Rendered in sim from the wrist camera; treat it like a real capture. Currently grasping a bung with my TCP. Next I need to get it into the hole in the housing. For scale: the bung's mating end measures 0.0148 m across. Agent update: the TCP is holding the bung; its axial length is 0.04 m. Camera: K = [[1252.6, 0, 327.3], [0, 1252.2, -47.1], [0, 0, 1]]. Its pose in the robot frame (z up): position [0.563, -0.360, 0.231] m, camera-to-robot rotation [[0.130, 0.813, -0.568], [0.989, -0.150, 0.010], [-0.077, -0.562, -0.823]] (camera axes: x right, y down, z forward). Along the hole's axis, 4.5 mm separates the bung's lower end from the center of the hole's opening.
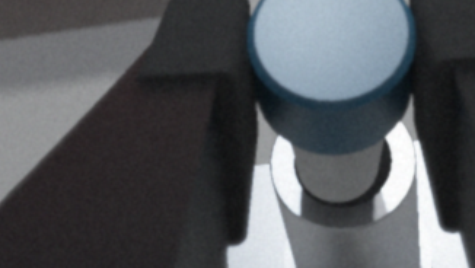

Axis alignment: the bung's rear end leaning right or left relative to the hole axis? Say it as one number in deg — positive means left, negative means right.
-3
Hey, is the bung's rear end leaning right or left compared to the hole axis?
Right
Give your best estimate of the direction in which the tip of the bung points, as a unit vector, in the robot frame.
[-0.03, -0.05, -1.00]
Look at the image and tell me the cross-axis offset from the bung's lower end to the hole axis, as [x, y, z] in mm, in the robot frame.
[-2.5, 0.8, 0.0]
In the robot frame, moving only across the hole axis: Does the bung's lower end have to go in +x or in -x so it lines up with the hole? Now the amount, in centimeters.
0.25 cm -x
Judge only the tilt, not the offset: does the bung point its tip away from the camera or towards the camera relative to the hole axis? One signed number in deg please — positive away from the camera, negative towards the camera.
+2
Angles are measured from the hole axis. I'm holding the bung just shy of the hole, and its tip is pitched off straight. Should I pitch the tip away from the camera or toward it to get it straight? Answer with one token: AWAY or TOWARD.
TOWARD
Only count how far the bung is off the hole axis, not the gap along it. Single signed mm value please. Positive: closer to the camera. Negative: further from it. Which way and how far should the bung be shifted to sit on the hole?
-2.5
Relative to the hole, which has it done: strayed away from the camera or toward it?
toward
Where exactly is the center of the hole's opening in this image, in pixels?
(342, 160)
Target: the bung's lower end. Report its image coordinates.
(337, 163)
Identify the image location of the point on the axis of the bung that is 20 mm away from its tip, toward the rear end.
(334, 104)
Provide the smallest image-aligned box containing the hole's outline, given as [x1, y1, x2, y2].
[292, 115, 393, 207]
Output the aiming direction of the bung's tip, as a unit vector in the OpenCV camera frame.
[0.03, 0.54, 0.84]
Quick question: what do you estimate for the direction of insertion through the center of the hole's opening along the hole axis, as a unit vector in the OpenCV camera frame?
[0.08, 0.56, 0.82]
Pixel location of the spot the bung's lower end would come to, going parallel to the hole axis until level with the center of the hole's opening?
(339, 176)
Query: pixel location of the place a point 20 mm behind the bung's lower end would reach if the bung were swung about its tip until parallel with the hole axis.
(327, 101)
